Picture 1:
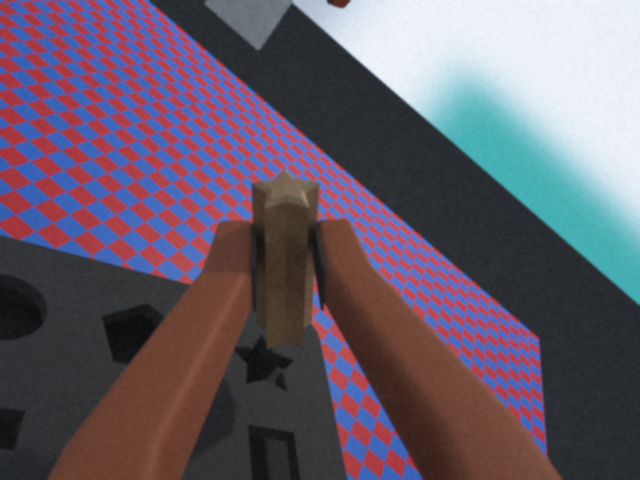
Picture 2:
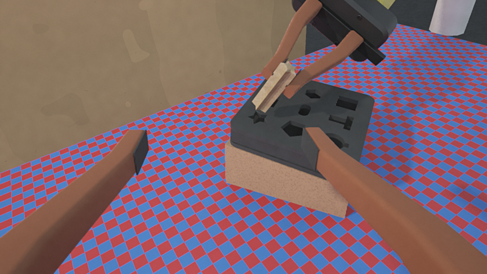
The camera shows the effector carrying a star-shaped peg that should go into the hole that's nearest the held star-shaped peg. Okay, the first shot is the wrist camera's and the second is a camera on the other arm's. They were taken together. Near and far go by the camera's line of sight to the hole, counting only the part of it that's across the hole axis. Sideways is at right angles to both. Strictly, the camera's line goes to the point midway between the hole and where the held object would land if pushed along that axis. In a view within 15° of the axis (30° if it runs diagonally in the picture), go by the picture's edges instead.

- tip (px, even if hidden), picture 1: x=284, y=331
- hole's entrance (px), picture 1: x=264, y=362
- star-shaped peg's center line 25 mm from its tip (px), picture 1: x=284, y=272
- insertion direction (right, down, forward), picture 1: [-0.48, 0.71, 0.52]
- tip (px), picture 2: x=259, y=106
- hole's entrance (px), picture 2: x=258, y=117
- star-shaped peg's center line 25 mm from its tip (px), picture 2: x=272, y=89
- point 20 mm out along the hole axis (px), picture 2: x=260, y=100
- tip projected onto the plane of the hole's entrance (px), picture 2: x=258, y=117
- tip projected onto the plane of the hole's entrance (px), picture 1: x=264, y=360
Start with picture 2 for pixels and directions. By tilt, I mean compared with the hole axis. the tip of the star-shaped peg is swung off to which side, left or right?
left
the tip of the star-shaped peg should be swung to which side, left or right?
right
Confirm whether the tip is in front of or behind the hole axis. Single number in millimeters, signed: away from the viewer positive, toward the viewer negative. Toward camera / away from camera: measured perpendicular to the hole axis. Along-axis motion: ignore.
-1.0
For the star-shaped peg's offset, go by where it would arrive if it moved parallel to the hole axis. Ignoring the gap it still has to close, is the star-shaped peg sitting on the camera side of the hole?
Yes
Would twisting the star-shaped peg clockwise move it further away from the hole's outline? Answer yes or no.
Yes
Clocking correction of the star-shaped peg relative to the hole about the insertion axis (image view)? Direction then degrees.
CCW 4 deg
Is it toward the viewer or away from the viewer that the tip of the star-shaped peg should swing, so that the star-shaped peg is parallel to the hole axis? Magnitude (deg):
8° toward
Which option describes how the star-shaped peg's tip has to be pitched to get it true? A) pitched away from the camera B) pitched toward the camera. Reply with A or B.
B
